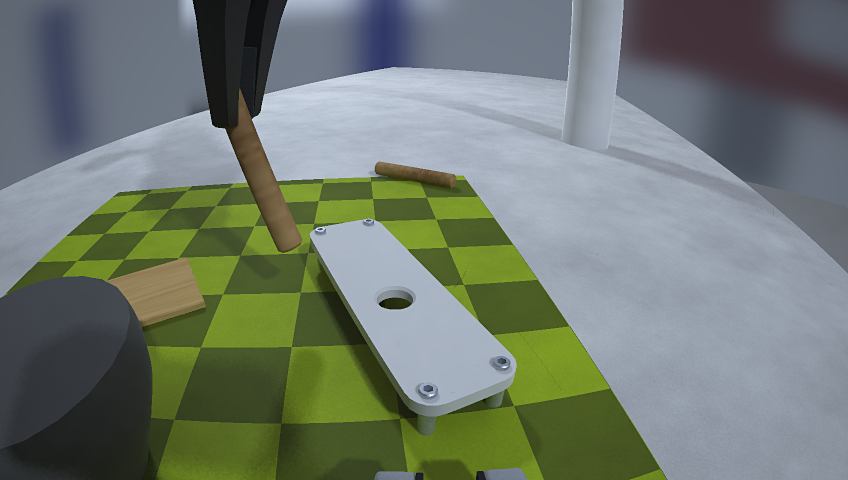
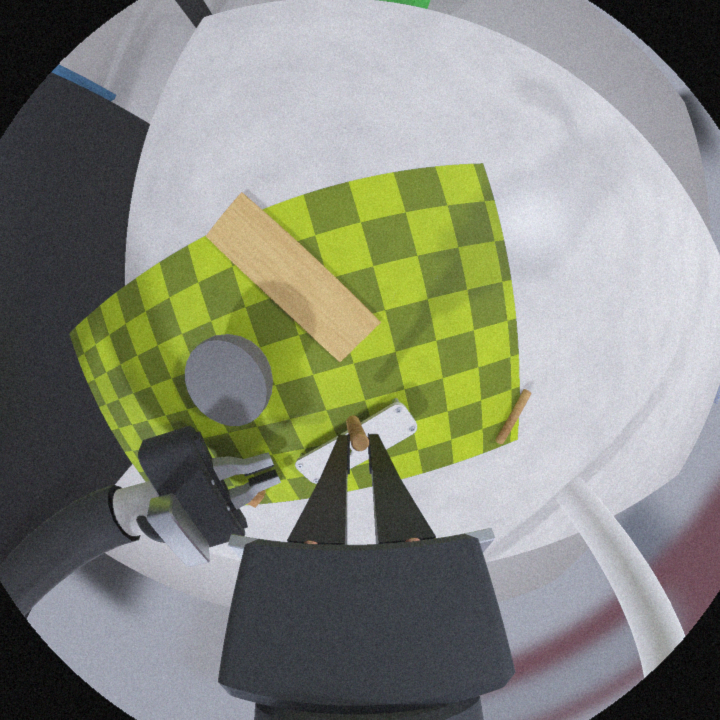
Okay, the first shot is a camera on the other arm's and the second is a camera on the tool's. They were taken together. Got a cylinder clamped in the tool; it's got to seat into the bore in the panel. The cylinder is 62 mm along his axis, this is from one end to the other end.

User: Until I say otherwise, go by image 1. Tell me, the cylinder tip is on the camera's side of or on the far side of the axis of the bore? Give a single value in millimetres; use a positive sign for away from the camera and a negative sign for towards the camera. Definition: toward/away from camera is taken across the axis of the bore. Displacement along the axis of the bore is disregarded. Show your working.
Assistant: Image 1: tip at (291, 247), bore at (394, 297)
Image 2: tip at (352, 421), bore at (345, 452)
Let g be the gap along the axis, d the offset away from image 1's camera, and s the offset to the right in image 1
s ≈ -35.3 mm
In image 1 it looks 17.7 mm out along the axis: 0.82 g + 0.56 d + 0.08 s = 17.7
In image 2 it looks 5.5 mm across the axis (right is positive): 0.93 d + 0.36 s = 5.5
Solving: g = 11.7 mm, d = 19.6 mm
Answer: 19.6
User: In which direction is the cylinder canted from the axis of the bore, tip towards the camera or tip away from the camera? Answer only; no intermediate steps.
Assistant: towards
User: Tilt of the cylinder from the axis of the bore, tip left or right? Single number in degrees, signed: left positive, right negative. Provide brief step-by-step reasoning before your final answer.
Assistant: Tip at (291, 247)
30 mm back along its center line: (257, 171)
If it were straight, that would be at (283, 168)
The difference has a component of 27.8 px left
At about 2.83 px/mm, that's 27.8 / 2.83 = 9.8 mm
Its tail end leans asin(9.8 / 30) = 19° that way, so its tip points right
Answer: -19
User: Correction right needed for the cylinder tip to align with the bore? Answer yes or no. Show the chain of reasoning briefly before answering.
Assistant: Tip at (291, 247), bore at (394, 297)
Gap along the axis ≈ 11.7 mm
Pushed straight in, it lands at (294, 274)
Its miss has a component of 98.1 px left
Scale that way ≈ 2.78 px/mm
Offset = 98.1 / 2.78 = 35.3 mm
Answer: yes
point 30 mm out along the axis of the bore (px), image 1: (394, 216)
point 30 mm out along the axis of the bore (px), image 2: (344, 475)
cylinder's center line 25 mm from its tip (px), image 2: (355, 428)
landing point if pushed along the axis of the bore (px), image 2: (352, 413)
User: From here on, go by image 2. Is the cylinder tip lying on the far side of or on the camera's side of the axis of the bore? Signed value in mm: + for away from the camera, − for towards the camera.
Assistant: -39.9
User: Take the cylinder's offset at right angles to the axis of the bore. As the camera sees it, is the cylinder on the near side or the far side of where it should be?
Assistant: the near side
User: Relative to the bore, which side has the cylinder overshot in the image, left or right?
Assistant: Right
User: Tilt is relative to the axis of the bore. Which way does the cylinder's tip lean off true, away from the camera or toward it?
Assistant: Away
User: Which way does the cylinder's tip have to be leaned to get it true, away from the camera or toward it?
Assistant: Toward
